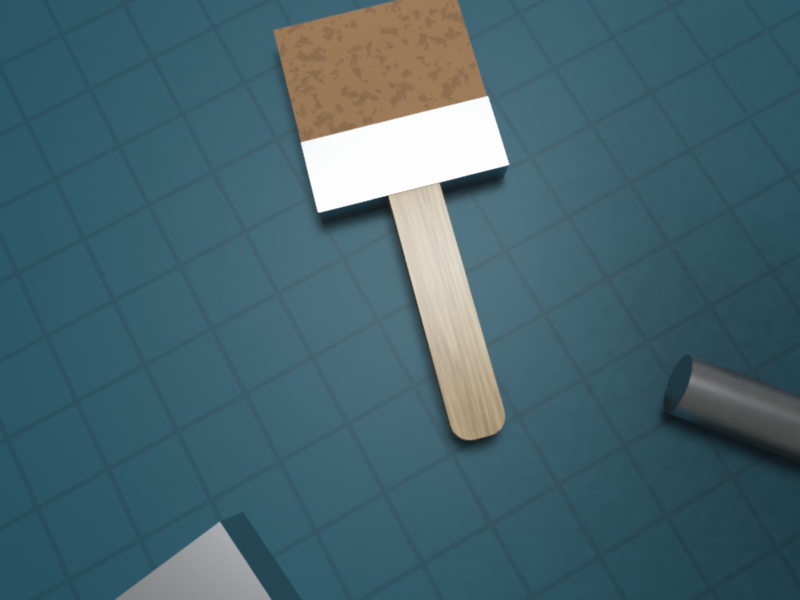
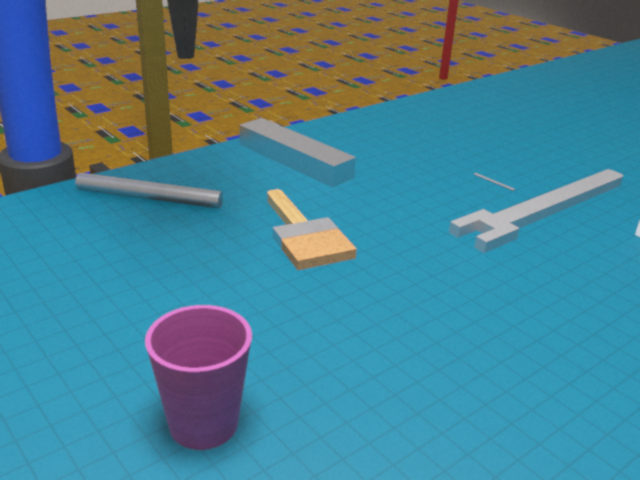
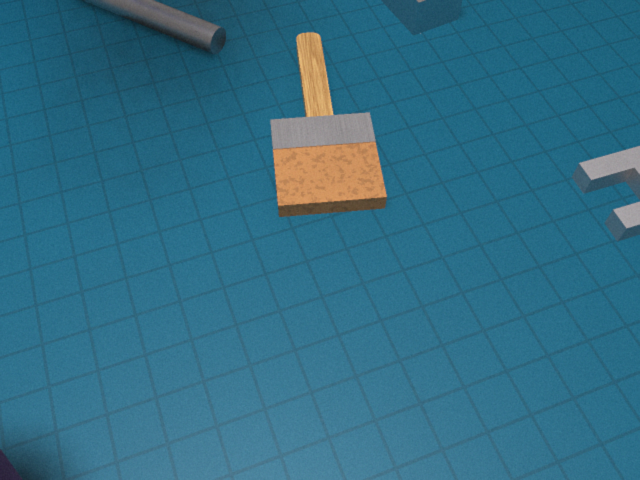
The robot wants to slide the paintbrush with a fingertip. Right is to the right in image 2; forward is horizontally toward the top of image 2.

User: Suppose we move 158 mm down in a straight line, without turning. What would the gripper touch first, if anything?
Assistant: Nothing
